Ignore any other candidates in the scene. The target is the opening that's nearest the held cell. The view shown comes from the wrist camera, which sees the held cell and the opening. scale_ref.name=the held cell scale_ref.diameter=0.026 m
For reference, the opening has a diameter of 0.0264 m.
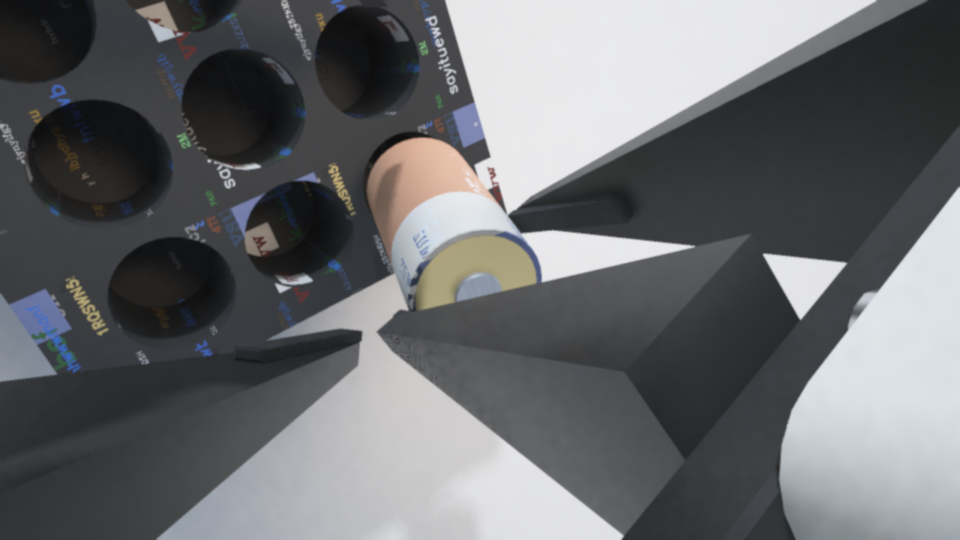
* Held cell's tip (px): (419, 188)
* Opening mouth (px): (411, 183)
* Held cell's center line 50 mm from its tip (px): (477, 292)
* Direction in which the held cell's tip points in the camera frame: [-0.29, -0.49, 0.82]
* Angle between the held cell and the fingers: 30 deg
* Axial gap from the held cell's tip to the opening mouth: 8.1 mm
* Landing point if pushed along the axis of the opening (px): (405, 183)
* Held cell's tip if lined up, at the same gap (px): (425, 188)
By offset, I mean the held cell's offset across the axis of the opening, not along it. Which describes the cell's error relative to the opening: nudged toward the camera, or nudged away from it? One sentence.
It's nudged toward the camera.
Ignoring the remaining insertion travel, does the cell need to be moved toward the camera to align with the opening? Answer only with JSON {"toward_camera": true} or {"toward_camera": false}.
{"toward_camera": false}
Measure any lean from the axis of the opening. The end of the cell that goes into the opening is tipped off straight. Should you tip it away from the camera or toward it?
toward
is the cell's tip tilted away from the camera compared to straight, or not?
yes
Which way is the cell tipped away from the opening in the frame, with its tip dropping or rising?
rising
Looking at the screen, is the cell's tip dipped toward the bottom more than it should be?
No
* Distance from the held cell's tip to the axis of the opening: 1.5 mm
